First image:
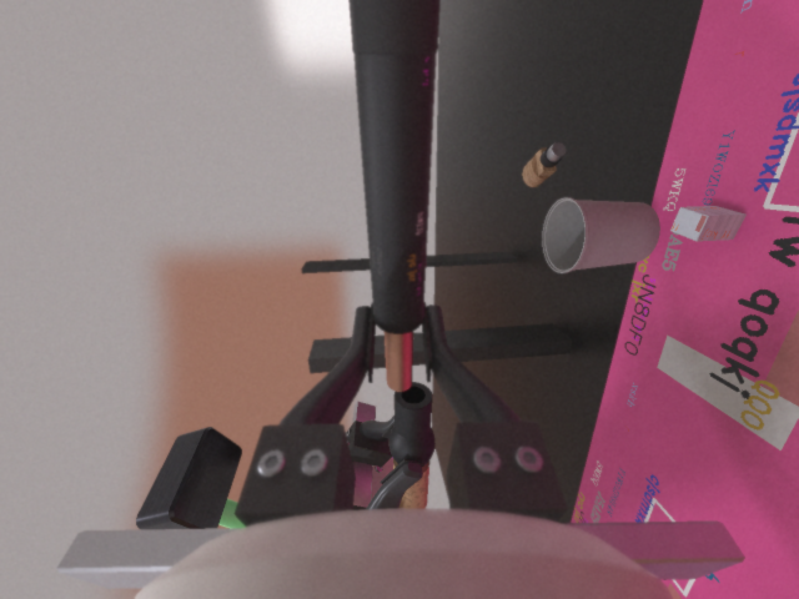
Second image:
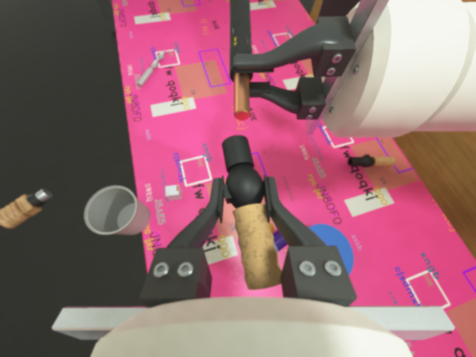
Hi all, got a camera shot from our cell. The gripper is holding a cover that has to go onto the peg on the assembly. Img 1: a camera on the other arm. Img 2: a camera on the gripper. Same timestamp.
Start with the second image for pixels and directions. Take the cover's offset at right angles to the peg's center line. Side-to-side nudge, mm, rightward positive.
5 mm
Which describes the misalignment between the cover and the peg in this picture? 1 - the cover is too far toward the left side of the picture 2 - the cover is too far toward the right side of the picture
1
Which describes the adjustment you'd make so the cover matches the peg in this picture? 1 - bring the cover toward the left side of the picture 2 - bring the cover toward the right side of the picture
2
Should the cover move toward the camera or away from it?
toward
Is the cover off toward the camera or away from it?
away
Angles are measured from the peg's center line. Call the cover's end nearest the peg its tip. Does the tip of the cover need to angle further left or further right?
Further right
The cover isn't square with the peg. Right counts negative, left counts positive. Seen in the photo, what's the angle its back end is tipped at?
-10°
